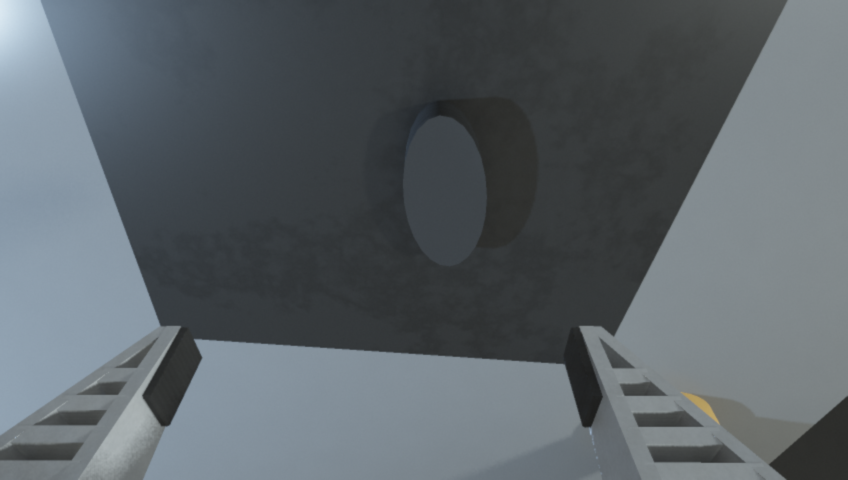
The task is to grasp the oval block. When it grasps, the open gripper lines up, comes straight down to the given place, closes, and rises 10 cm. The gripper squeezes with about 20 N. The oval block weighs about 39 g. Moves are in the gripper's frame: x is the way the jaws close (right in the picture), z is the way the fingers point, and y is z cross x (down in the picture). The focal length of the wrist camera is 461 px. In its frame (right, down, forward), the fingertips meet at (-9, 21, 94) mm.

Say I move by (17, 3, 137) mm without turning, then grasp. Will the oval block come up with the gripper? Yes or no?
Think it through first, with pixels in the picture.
Open fingertips: (360, 103) and (530, 102)
Their height above the table: 3 mm
Way in: clear.
The fingers overlap it by 15 mm from their tips.
They meet a corner or a slope.
That's too steep for friction to hold.
Answer: No
